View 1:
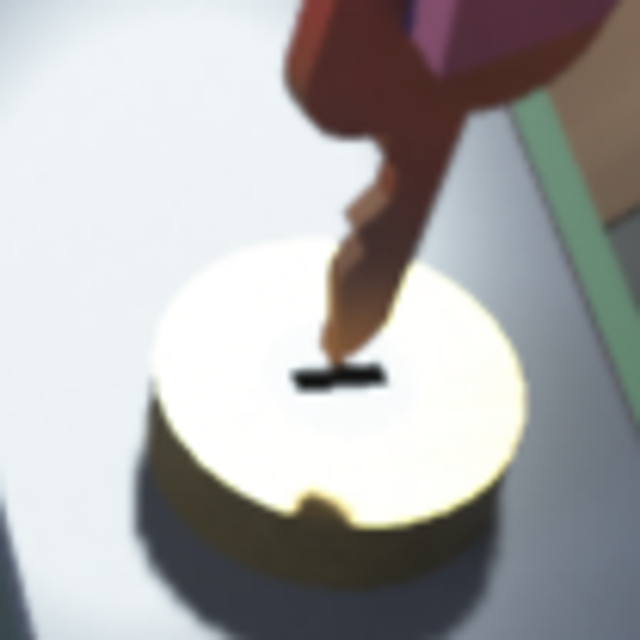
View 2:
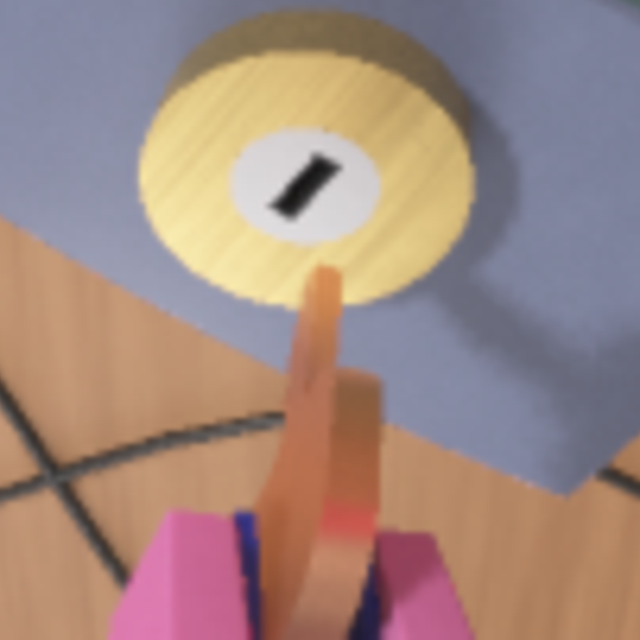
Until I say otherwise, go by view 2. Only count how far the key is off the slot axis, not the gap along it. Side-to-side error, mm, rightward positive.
3 mm
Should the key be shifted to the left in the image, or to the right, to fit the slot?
It should be shifted to the left.
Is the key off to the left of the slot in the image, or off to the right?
It's off to the right.
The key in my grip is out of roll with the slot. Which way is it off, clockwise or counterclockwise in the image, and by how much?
Counterclockwise, by 17°.
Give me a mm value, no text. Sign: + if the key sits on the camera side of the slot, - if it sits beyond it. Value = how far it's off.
-5
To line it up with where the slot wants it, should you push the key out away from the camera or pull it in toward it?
Pull in
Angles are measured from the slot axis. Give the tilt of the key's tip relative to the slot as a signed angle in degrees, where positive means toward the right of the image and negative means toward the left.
-2°
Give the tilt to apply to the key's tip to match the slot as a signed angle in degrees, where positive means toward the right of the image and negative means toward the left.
+2°
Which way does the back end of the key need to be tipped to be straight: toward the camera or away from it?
The back end needs to be tipped away from the camera.
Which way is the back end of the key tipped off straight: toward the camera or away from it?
The back end is tipped toward the camera.
